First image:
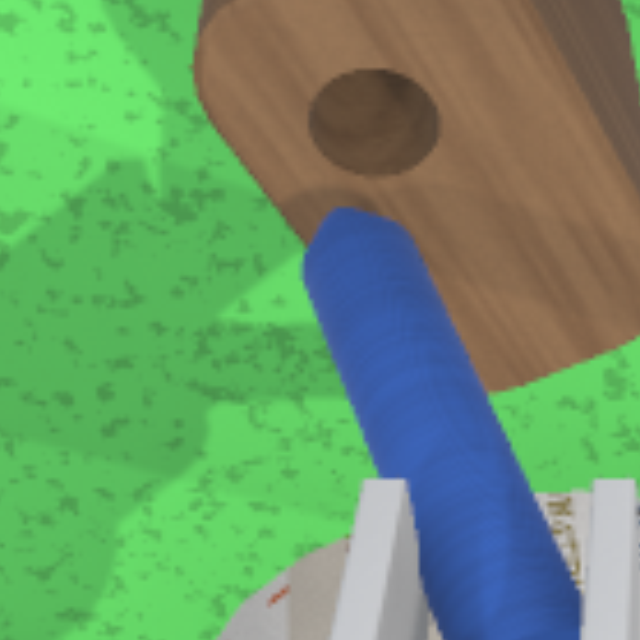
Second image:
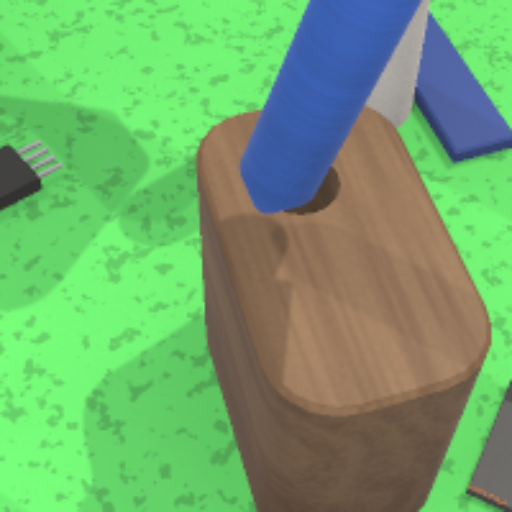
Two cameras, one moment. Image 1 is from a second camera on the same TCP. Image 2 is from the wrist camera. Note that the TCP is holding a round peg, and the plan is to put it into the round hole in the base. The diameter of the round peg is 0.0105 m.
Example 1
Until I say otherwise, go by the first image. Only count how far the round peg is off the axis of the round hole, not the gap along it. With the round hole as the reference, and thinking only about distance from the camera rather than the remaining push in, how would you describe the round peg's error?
Further from the camera than the target

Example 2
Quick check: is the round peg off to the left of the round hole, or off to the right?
It's off to the left.

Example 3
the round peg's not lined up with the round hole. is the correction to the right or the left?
to the right

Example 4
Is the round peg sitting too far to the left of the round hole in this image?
Yes

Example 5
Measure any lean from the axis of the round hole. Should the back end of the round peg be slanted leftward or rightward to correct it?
It should be slanted leftward.

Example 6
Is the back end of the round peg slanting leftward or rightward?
It slants rightward.
